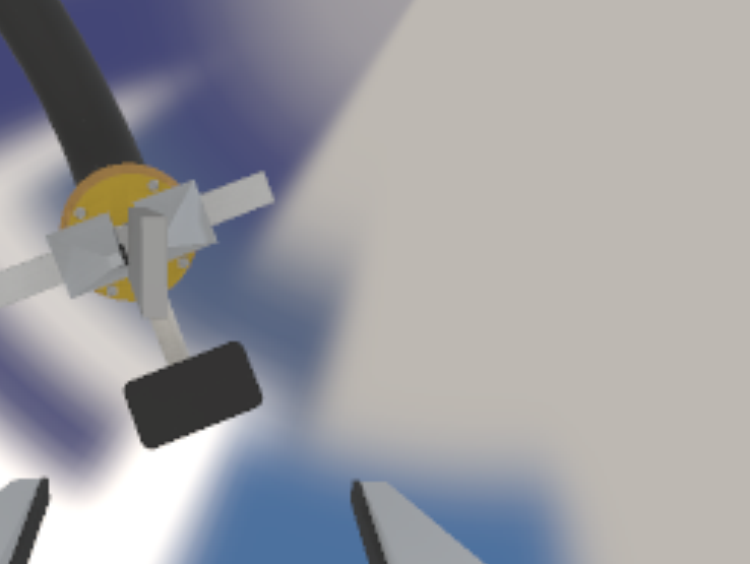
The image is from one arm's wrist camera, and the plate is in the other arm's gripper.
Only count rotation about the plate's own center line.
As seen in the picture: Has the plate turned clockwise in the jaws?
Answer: yes
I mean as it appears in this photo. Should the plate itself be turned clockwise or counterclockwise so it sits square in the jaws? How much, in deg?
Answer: counterclockwise, 20.6°
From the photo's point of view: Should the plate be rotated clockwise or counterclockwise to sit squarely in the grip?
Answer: counterclockwise
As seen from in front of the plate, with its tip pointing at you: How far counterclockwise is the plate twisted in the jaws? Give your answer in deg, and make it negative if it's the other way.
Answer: -20.6
